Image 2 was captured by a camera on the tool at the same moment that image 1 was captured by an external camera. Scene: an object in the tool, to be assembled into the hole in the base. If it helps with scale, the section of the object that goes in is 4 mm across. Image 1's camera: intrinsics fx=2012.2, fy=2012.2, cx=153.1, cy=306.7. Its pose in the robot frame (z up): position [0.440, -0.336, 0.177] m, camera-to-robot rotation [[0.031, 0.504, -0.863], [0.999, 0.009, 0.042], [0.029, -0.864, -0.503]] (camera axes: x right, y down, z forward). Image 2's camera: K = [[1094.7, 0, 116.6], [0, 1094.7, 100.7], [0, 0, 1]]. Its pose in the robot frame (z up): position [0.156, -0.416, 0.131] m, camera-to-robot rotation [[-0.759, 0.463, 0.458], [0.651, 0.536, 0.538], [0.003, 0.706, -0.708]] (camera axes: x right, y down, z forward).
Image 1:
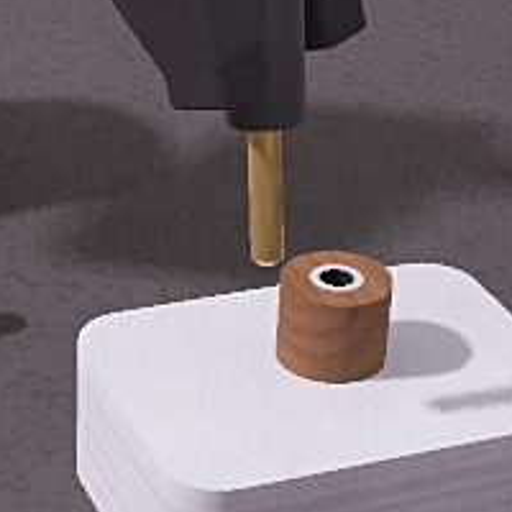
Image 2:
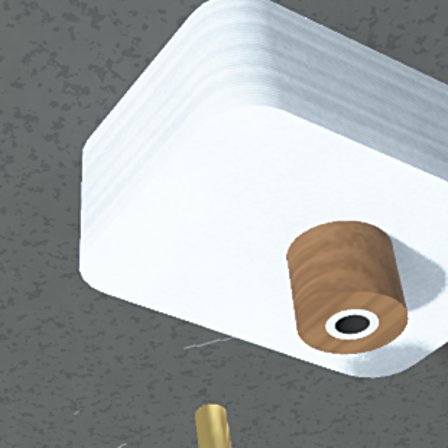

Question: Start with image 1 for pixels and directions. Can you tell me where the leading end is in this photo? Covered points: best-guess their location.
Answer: (267, 261)

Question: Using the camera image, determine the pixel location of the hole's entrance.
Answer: (336, 278)

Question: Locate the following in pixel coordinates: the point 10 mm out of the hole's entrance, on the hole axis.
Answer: (342, 209)

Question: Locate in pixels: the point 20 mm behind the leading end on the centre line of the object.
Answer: (263, 102)

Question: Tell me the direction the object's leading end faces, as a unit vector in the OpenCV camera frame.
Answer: [0.05, 0.91, 0.40]

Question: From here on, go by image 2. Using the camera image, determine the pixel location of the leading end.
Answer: (210, 410)

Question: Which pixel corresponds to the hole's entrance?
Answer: (352, 324)

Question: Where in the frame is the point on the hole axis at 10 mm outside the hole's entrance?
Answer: (364, 392)

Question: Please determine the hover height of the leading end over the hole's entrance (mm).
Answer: 11.3

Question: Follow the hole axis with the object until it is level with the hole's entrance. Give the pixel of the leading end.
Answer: (204, 333)

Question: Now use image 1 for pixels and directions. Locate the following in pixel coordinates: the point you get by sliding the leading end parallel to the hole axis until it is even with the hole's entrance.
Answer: (262, 341)

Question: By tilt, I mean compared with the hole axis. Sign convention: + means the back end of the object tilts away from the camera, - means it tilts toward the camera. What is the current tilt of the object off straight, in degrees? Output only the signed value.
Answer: +6

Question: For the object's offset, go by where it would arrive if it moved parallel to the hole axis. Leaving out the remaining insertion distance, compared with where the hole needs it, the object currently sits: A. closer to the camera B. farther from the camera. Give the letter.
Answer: A

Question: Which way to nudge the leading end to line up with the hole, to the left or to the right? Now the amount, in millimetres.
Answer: 8.8 mm right

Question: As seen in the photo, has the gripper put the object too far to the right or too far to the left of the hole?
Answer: It has put it too far to the left.

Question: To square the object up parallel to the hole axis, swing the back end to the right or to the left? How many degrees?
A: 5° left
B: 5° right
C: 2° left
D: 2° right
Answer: B

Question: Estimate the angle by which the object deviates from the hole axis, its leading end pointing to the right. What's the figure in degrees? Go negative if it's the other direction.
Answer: 5
